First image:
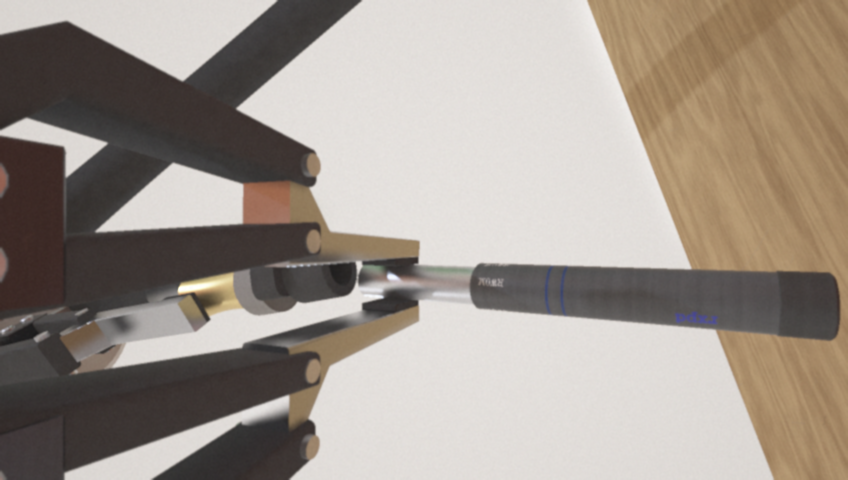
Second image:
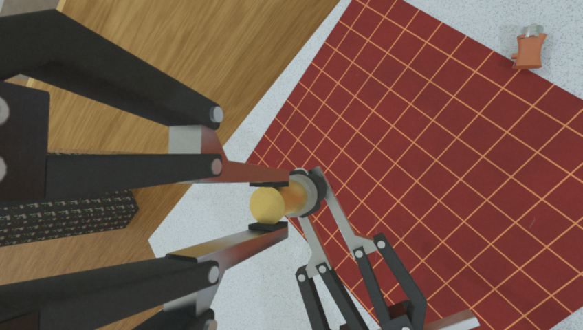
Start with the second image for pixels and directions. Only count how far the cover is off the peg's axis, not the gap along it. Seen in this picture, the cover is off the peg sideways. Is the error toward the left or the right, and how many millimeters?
Toward the right, 8.6 mm

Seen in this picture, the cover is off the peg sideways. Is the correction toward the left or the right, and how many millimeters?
Toward the left, 8.6 mm

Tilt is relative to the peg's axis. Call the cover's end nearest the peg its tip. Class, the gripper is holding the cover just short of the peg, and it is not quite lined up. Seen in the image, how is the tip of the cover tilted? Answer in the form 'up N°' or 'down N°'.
up 10°

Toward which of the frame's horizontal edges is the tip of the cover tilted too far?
Toward the top edge

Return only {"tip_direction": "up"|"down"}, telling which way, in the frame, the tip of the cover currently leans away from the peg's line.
{"tip_direction": "up"}

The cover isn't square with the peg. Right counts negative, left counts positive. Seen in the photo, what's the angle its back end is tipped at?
8°

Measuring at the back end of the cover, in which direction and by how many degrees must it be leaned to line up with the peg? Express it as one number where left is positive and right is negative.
-8°

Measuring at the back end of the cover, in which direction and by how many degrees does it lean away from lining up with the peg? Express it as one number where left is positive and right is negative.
+8°

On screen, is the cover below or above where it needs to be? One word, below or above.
below

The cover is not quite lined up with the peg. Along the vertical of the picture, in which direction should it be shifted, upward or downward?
Upward
